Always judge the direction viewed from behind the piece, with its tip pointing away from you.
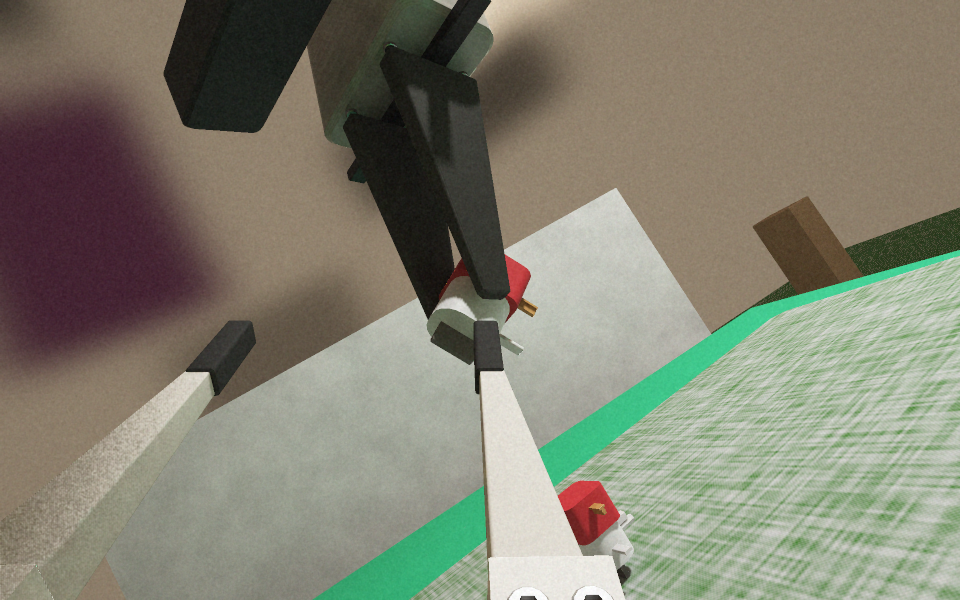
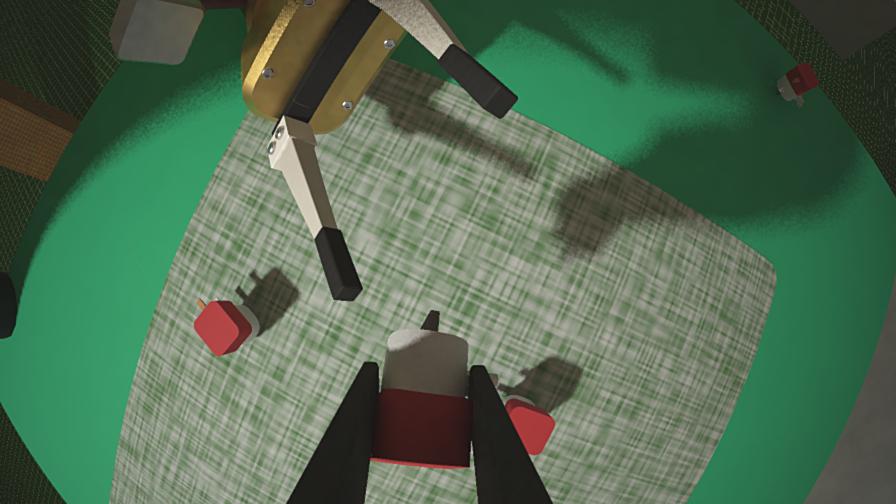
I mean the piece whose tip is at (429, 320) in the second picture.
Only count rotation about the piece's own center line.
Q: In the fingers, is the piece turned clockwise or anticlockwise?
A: Clockwise
